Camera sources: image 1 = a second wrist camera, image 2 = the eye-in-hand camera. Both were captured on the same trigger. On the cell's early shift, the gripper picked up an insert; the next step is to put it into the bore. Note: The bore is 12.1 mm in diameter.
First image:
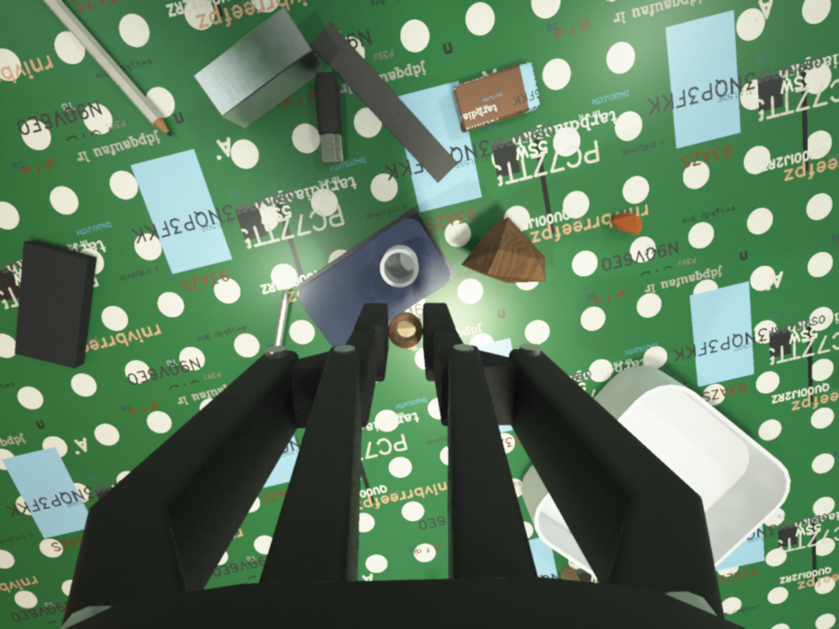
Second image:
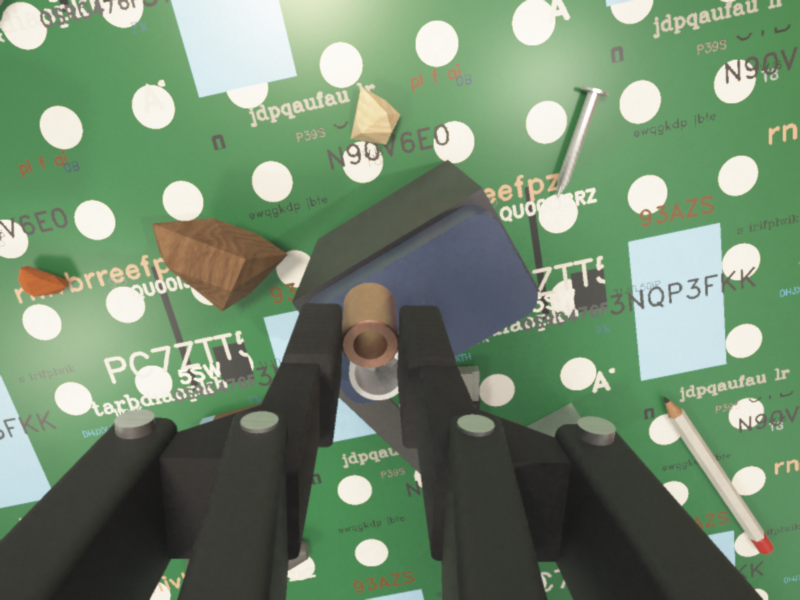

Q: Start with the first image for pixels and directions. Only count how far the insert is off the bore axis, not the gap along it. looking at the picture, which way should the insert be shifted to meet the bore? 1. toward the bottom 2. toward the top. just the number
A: 2
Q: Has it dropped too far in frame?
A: Yes
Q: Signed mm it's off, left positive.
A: -2.6 mm
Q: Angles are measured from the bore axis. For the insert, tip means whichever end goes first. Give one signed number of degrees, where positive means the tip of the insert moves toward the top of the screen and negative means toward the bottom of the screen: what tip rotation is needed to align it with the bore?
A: 11
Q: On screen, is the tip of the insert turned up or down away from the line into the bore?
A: down
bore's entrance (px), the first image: (399, 268)
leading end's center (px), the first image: (406, 327)
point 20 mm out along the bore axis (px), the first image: (398, 276)
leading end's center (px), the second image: (369, 305)
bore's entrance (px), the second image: (378, 373)
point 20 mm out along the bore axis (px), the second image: (378, 412)
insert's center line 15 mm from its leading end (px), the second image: (370, 341)
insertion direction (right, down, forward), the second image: [-0.02, -0.30, 0.95]
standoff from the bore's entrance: 9.1 mm
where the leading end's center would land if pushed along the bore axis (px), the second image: (369, 293)
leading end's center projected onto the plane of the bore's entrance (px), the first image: (406, 321)
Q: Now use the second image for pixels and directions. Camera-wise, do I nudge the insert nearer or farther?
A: farther
